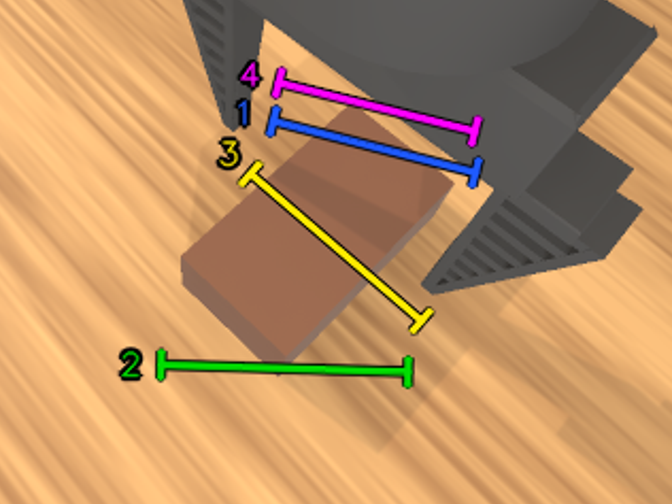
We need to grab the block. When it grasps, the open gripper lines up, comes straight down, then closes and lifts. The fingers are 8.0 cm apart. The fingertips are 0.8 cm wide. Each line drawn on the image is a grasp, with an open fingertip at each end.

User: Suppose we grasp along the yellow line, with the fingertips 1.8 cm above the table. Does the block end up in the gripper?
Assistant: Yes.
